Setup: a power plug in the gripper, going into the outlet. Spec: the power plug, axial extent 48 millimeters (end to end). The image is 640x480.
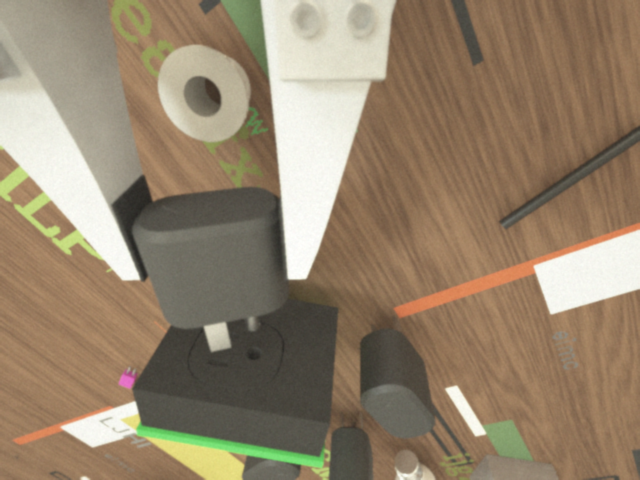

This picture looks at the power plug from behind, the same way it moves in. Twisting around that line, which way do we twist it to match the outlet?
Clockwise.
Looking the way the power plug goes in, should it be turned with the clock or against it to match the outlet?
With it
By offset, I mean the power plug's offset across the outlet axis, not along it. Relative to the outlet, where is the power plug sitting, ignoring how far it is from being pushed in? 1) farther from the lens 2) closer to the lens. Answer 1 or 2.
2
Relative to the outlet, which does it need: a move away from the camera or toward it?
away
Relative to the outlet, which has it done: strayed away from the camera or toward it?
toward
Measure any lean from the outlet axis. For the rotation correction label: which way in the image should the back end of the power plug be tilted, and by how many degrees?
Right, 9°
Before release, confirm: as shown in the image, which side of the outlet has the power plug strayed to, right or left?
Left
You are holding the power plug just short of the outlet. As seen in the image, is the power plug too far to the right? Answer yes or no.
No
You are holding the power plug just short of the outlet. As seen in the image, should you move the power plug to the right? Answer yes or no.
Yes
